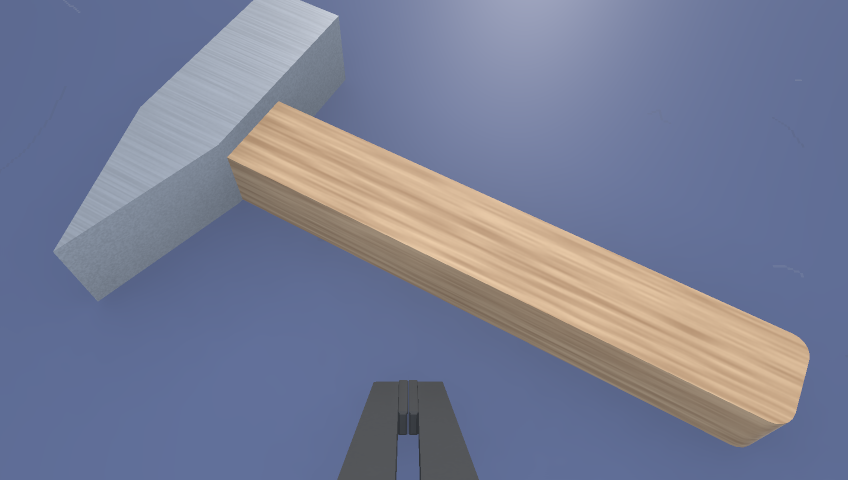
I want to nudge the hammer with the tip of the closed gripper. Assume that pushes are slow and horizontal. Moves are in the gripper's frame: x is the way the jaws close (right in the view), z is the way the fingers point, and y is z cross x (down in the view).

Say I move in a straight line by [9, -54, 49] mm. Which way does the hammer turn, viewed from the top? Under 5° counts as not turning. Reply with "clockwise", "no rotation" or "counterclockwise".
counterclockwise

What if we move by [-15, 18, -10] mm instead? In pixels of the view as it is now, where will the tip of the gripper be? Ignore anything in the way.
[344, 479]

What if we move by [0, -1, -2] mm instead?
[408, 391]

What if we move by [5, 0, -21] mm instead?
[434, 430]
